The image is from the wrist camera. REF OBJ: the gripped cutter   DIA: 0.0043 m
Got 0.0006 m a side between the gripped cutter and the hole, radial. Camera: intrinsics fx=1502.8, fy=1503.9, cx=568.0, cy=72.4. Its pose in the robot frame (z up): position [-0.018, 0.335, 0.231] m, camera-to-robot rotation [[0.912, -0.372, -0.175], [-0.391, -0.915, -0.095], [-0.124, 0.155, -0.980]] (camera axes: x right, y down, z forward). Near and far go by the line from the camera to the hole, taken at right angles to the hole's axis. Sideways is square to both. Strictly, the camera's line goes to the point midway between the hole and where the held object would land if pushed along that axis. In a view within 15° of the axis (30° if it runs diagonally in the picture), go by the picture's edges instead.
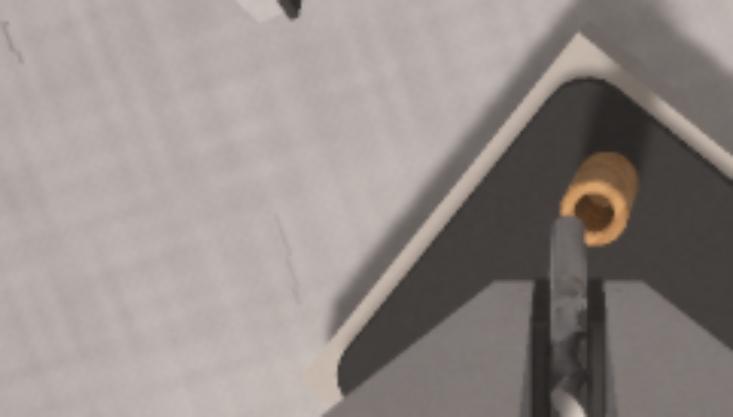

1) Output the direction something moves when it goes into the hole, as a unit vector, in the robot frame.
[0.00, 0.00, -1.00]
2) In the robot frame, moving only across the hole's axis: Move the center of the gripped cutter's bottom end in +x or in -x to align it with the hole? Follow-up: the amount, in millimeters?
+x, 2 mm
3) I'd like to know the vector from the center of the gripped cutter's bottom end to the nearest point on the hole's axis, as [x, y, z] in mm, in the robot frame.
[2.0, -1.0, 0.0]
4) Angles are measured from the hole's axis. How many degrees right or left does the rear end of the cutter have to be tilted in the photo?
7° left.
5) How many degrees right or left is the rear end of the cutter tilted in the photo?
7° right.
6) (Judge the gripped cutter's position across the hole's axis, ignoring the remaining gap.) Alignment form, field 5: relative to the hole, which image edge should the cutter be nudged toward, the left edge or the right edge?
Right edge
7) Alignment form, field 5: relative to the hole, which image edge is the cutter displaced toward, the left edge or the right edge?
Left edge
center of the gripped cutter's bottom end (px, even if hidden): (568, 230)
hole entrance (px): (593, 213)
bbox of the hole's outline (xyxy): [573, 193, 613, 232]
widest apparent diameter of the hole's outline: 41 px
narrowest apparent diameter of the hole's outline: 39 px
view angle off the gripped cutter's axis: 16°
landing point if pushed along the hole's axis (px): (577, 211)
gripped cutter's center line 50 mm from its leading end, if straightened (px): (503, 365)
